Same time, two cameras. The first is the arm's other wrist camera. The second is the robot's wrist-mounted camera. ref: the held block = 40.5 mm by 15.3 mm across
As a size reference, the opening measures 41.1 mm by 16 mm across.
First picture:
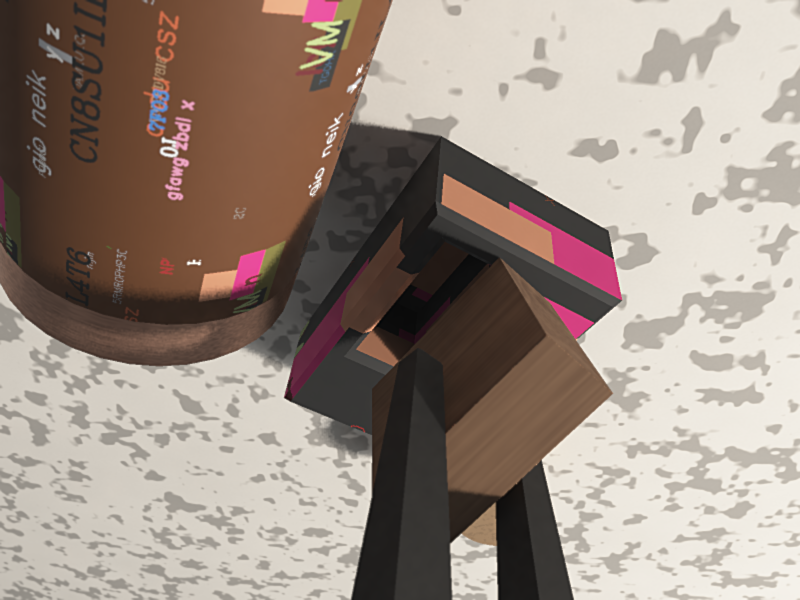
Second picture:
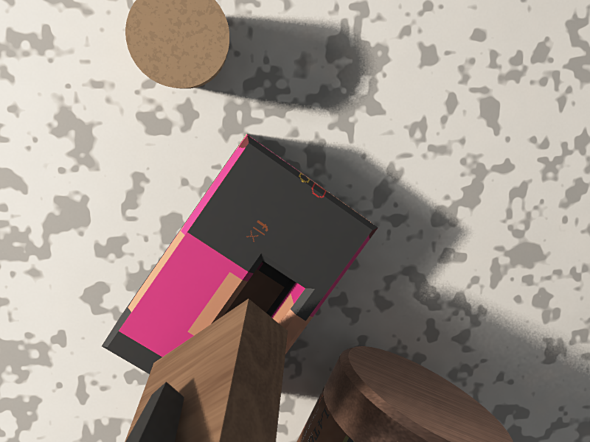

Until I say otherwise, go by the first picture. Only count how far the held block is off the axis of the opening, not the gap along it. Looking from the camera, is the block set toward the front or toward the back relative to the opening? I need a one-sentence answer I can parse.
It is set toward the front.

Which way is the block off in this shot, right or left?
It's off to the right.

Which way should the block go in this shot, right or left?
It should go left.

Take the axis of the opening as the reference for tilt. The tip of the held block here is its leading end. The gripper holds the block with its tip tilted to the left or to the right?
The tip is tilted to the left.

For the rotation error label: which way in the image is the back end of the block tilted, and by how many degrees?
Right, 7°

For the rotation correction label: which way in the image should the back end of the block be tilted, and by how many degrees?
Left, 7°

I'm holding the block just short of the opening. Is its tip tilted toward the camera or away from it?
Away from the camera.

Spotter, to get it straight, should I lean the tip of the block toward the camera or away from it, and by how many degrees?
Toward the camera, 24°

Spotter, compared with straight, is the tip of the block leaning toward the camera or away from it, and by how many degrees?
Away from the camera, 24°

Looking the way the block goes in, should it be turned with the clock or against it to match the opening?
Against it

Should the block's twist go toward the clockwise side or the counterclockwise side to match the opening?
counterclockwise

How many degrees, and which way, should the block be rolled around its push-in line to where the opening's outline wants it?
12° counterclockwise.
